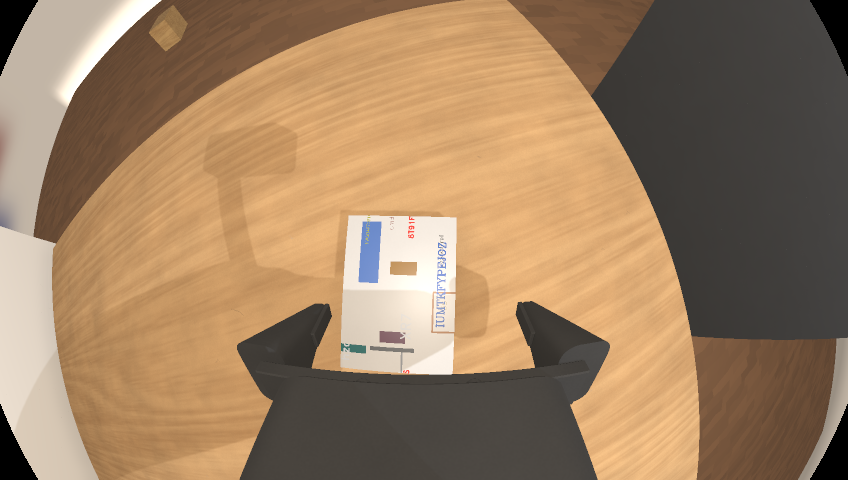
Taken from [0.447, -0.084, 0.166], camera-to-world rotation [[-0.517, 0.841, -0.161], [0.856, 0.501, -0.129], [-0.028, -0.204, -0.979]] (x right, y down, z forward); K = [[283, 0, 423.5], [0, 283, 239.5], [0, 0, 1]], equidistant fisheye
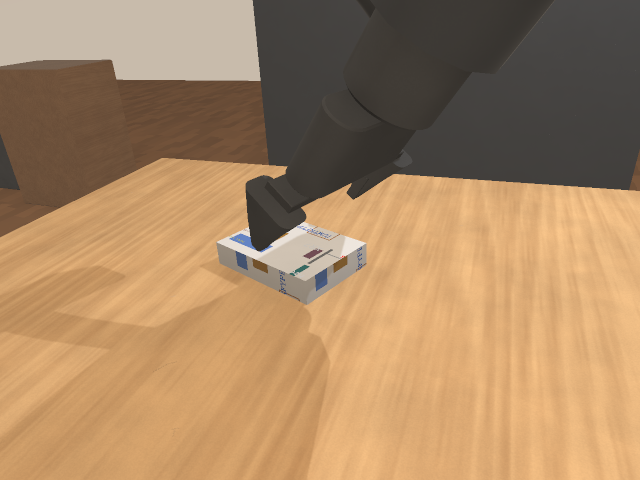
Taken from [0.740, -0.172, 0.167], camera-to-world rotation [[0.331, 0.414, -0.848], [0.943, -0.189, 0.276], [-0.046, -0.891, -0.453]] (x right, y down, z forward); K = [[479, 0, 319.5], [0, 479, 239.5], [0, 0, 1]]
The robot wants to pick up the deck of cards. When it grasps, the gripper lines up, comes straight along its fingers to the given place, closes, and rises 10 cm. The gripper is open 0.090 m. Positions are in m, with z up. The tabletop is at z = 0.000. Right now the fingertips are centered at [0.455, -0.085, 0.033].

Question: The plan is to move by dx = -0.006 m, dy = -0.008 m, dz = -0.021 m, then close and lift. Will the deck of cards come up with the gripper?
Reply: Yes.

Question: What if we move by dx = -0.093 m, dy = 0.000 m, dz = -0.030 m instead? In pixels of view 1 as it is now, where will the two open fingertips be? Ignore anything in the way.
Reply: [428, 180] and [562, 181]

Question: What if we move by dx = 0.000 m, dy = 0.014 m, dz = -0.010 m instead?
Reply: [358, 323] and [532, 319]

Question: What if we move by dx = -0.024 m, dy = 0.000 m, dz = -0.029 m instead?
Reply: [368, 274] and [520, 271]

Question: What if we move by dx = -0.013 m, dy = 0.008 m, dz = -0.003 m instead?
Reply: [359, 296] and [540, 292]
